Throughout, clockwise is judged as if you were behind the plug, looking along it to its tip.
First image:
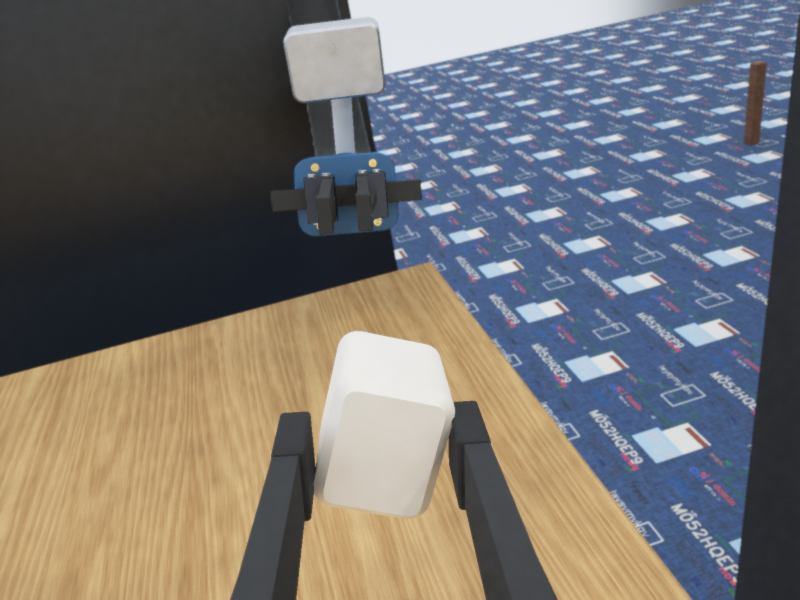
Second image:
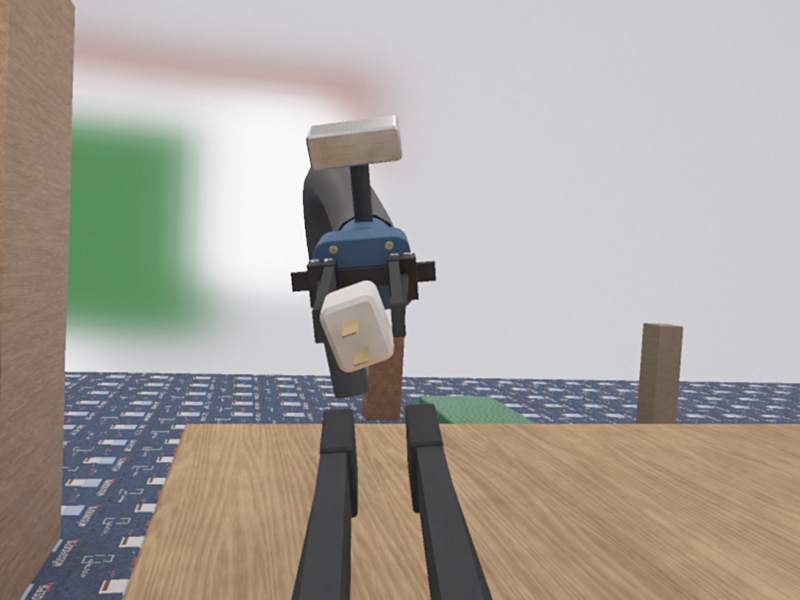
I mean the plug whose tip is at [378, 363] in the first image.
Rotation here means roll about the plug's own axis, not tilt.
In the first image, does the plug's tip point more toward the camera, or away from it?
away
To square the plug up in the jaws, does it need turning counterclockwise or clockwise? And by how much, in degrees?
counterclockwise, 16 degrees
